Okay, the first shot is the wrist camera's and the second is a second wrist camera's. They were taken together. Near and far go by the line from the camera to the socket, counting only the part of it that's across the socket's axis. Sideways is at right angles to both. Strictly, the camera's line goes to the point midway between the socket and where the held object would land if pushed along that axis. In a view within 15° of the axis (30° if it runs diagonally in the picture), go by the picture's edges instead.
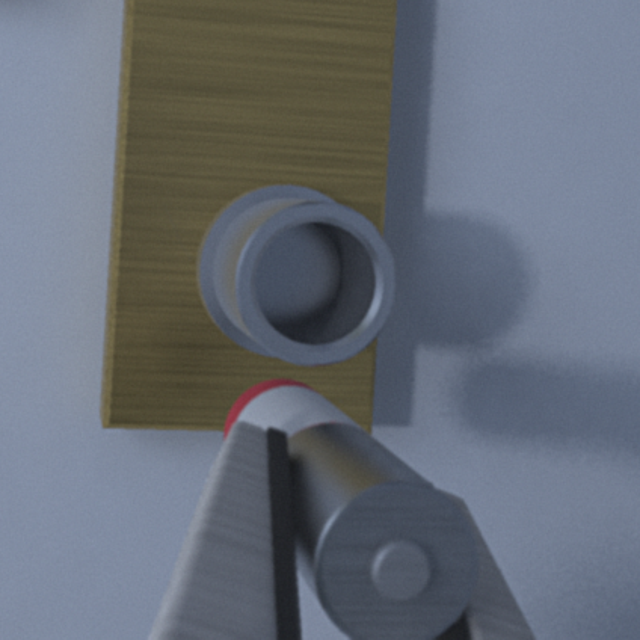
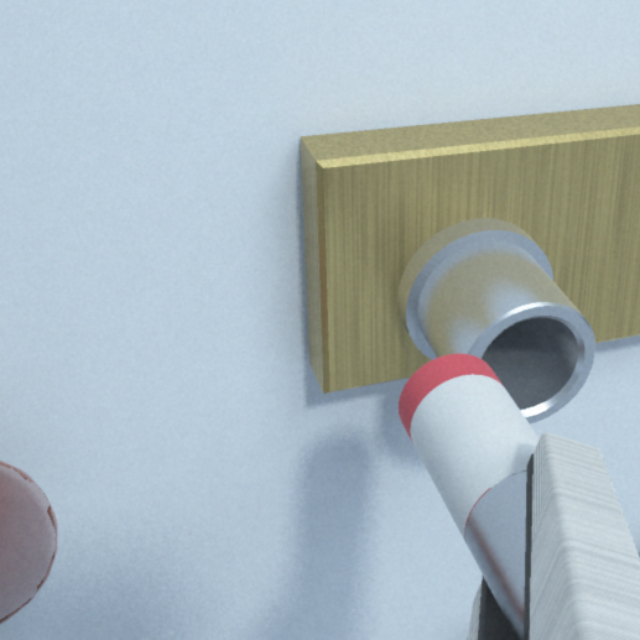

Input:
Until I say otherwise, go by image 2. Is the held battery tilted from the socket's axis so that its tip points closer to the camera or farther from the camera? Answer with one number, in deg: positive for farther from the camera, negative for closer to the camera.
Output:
0

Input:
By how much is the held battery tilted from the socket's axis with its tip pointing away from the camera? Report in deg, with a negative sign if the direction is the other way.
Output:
0
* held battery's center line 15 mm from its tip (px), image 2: [486, 461]
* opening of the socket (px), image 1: [317, 284]
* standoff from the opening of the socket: 12.0 mm
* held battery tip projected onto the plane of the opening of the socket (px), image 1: [261, 414]

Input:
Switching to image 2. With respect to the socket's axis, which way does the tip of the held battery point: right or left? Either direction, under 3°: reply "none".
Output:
none
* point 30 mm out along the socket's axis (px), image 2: [618, 486]
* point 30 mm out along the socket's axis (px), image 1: [380, 308]
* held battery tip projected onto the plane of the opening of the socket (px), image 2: [419, 350]
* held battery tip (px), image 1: [279, 434]

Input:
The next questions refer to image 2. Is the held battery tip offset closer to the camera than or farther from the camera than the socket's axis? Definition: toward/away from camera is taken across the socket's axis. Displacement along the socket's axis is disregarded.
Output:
closer

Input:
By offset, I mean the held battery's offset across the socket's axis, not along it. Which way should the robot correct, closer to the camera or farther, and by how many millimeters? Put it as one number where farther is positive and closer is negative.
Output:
+14.9 mm
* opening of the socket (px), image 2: [530, 367]
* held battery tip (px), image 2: [447, 396]
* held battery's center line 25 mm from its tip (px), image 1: [326, 487]
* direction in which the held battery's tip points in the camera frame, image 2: [-0.40, -0.47, 0.78]
